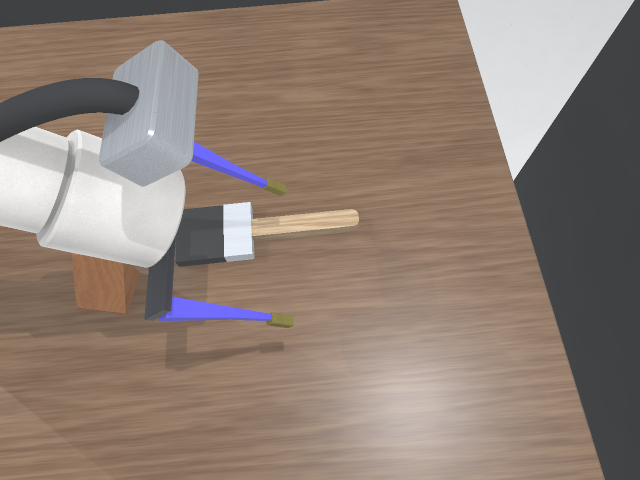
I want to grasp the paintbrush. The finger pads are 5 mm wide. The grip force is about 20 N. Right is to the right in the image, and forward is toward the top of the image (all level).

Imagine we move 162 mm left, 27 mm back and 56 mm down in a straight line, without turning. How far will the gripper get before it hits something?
All the way
